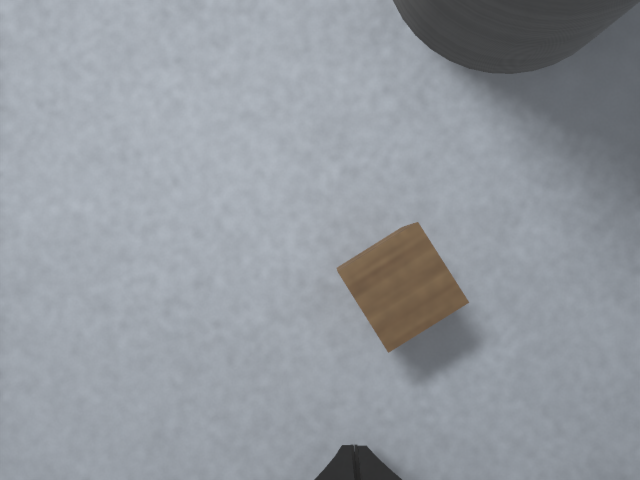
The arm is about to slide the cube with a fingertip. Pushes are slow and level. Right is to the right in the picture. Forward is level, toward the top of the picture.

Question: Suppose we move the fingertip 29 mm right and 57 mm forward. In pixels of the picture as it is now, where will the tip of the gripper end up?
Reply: (446, 277)

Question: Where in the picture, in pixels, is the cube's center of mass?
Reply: (395, 283)

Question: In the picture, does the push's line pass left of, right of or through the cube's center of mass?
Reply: Right of it

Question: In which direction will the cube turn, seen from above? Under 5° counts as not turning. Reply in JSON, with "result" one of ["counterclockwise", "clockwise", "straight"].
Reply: {"result": "counterclockwise"}
